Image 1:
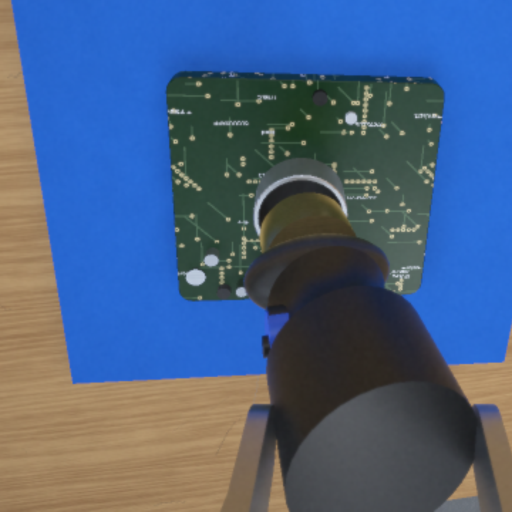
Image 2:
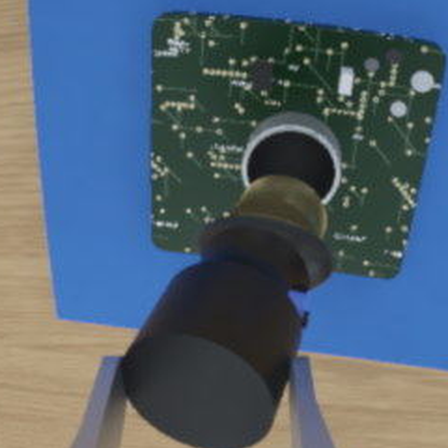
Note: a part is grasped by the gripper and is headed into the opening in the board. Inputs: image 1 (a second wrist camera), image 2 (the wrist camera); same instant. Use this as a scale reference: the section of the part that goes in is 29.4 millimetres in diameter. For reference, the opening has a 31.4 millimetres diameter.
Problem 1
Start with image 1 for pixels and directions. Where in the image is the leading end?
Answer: (303,230)

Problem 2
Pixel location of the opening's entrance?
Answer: (300,217)

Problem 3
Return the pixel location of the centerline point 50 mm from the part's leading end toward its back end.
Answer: (340,333)

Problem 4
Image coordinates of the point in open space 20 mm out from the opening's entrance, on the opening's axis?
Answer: (301,250)

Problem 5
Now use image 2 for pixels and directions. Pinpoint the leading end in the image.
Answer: (283,213)

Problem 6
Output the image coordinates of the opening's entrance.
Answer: (290,172)

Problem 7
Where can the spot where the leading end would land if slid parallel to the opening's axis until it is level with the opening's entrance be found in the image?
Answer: (287,188)

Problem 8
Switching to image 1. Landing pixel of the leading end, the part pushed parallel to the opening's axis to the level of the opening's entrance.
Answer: (302,201)

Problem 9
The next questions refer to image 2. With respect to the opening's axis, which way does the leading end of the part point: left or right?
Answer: right

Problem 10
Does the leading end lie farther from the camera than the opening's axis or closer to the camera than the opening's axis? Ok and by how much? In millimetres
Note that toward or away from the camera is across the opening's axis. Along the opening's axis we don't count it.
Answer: farther, 6.7 mm

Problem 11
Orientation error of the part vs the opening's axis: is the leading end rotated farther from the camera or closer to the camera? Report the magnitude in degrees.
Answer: closer, 4 degrees

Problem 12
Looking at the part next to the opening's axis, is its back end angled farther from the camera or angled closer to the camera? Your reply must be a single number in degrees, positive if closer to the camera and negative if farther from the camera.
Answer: -4
